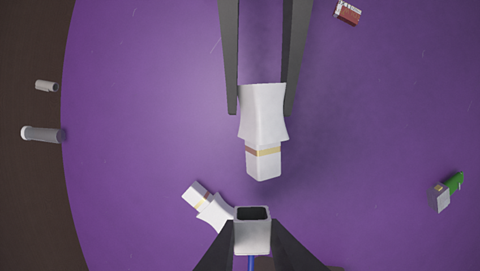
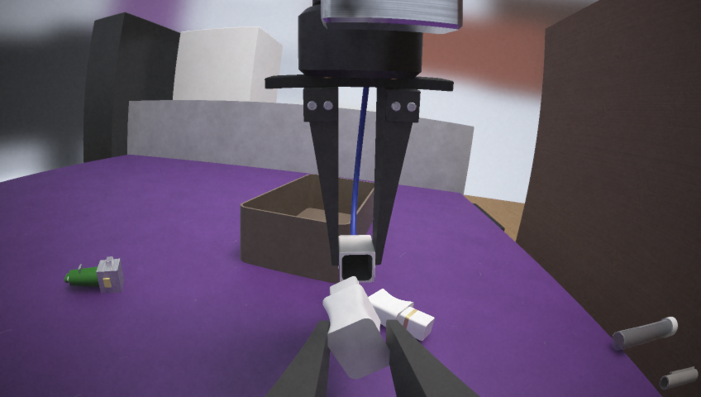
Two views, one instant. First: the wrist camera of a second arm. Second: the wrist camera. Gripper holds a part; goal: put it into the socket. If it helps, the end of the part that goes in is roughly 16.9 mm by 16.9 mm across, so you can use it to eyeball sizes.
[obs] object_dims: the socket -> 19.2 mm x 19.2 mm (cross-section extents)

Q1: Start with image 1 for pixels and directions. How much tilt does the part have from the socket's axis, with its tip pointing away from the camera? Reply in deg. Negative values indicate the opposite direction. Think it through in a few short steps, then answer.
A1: If it were straight, the part would be seen about 73° from end-on
It's seen about 66° from end-on
Its rear end leans 73 - 66 = 7° towards the camera, so its tip points away from the camera
So: 7
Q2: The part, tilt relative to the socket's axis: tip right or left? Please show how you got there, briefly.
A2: Tip at [263, 174]
50 mm back along its center line: [259, 93]
If it were straight, that would be at [263, 93]
The difference has a component of 3.8 px left
At about 1.69 px/mm, that's 3.8 / 1.69 = 2.2 mm
Its rear end leans asin(2.2 / 50) = 3° that way, so its tip points right
So: right
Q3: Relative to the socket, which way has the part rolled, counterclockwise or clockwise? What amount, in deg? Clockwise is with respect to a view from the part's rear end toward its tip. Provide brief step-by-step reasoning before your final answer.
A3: Across its tip, its midline runs from [252, 177] to [274, 171]
Matched to the socket, that would run from [250, 175] to [276, 173]
So it's rolled about 25° counterclockwise
So: 25° counterclockwise
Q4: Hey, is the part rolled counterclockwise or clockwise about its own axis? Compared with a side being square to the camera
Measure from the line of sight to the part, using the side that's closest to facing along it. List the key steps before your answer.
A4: Across its tip, its midline runs from [252, 177] to [274, 171]
Square to the camera, that would run from [250, 174] to [276, 173]
So it's rolled about 30° counterclockwise
So: counterclockwise
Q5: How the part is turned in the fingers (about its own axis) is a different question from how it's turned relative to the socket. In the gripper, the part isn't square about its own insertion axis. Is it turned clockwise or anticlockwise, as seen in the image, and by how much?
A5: anticlockwise, 25°
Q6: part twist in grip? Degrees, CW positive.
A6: -25°
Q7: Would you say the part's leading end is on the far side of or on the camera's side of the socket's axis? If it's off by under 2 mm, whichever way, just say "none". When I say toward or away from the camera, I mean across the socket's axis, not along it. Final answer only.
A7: none
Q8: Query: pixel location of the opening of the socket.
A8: [251, 213]
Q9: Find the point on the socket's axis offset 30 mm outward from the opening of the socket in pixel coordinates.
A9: [251, 170]
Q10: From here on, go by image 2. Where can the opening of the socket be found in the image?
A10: [357, 268]
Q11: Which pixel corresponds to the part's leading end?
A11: [347, 292]
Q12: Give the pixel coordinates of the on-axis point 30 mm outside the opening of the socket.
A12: [360, 294]
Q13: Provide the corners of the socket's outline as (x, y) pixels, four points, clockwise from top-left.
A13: [342, 255], [372, 254], [371, 279], [342, 280]
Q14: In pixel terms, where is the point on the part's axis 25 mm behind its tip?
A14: [352, 314]
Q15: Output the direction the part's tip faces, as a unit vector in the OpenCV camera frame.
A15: [-0.11, -0.18, 0.98]
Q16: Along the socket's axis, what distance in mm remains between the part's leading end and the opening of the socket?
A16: 27.3 mm
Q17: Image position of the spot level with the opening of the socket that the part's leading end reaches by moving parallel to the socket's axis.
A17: [345, 268]
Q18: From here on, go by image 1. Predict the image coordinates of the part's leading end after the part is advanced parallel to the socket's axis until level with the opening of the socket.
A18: [262, 212]
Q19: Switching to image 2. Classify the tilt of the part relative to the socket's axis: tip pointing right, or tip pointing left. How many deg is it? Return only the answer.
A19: 4° left
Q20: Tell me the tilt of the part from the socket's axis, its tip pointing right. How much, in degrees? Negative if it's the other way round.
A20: -4
